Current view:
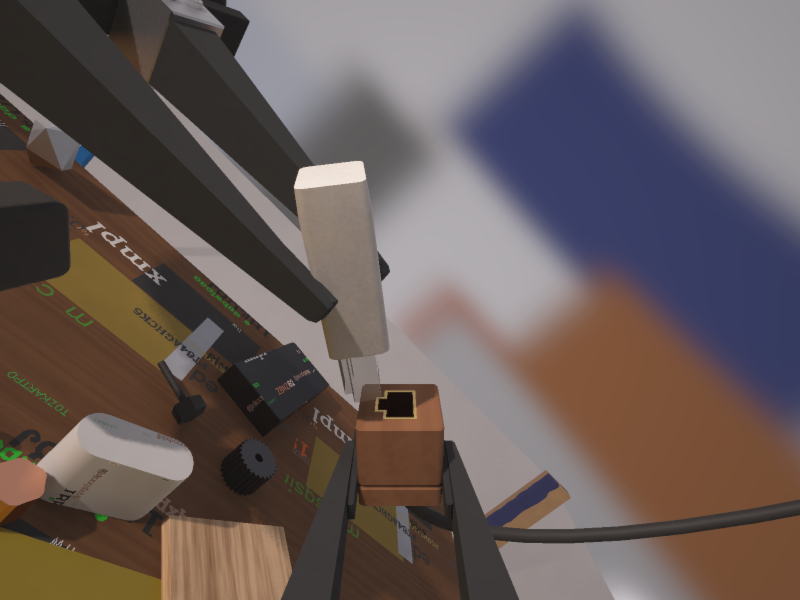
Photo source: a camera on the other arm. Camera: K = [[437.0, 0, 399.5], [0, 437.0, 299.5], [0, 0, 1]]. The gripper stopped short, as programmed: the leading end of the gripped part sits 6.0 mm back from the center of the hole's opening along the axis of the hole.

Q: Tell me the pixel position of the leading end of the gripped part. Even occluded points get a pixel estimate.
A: (366, 385)
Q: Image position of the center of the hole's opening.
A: (399, 404)
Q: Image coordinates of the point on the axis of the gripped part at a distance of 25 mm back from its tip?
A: (352, 301)
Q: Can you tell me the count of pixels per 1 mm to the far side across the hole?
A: 2.1
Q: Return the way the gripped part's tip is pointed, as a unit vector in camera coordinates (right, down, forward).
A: [0.09, 0.85, 0.52]
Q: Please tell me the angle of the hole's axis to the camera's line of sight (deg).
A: 57.7
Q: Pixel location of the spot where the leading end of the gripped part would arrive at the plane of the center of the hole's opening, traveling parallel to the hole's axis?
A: (367, 405)
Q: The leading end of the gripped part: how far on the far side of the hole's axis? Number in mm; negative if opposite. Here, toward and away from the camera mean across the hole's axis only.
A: -0.4
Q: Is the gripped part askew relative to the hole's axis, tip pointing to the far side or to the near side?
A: far side
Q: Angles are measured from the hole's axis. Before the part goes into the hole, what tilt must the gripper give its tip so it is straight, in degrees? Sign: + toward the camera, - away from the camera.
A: +12.7°
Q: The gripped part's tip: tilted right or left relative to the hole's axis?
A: right
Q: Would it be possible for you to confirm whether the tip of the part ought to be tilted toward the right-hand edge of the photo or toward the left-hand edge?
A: It ought to be tilted toward the left-hand edge.
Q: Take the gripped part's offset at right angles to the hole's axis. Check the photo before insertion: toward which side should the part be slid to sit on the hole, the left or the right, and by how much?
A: The right, 8.3 mm
